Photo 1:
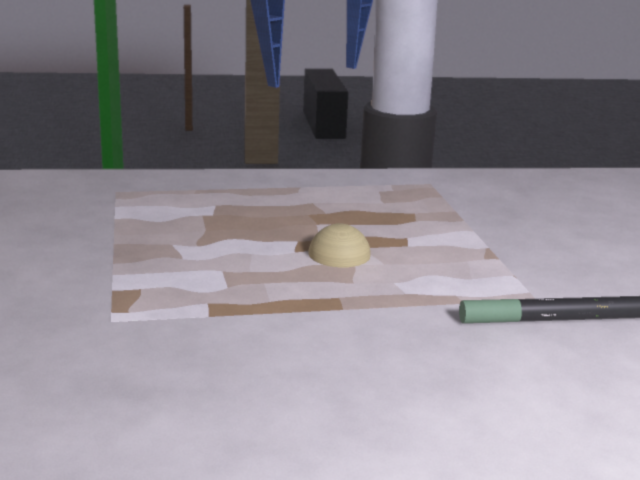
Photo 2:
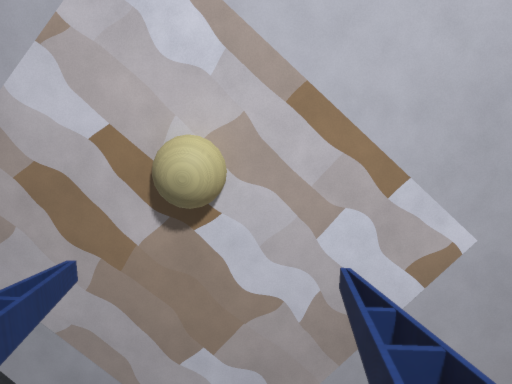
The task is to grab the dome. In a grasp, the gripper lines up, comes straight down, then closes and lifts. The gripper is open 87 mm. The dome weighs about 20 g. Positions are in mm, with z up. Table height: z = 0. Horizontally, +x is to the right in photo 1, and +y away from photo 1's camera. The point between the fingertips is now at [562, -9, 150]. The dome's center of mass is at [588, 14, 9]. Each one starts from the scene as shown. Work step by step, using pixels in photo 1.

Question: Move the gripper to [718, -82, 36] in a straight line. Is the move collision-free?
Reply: Path of the gripper's tip: [314, 76] to [530, 268]
Height above the table: 150 mm to 36 mm
Nothing is in the way.
Answer: Yes.

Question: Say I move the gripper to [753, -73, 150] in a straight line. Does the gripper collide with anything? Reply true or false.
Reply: Path of the gripper's tip: [314, 76] to [602, 109]
Height above the table: 150 mm to 150 mm
Nothing is in the way.
Answer: false
